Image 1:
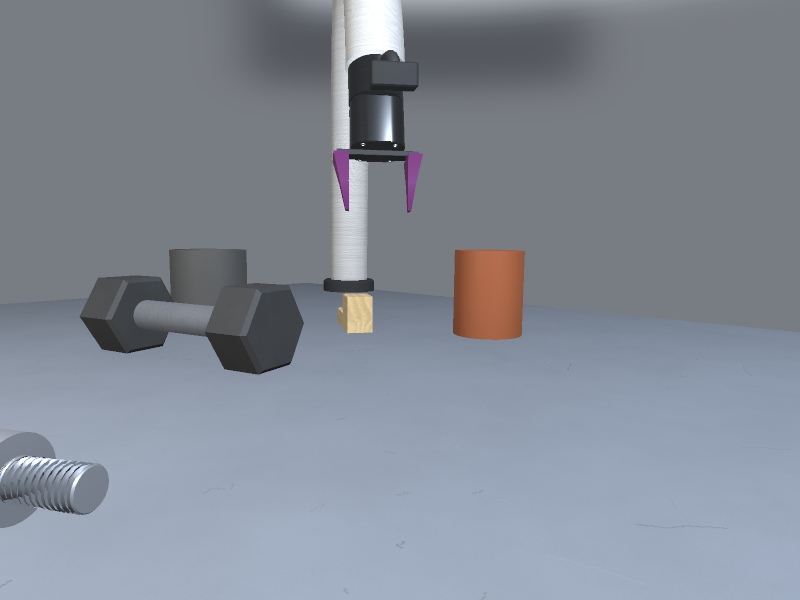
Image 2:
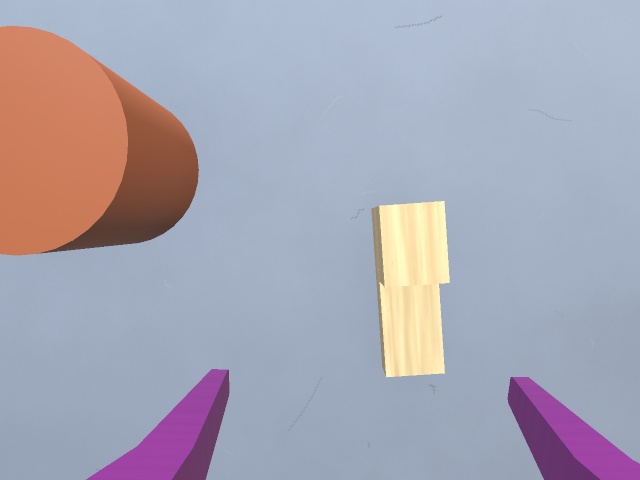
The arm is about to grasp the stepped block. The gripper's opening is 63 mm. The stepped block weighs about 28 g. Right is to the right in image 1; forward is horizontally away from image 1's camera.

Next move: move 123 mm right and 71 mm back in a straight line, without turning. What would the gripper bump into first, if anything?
Nothing
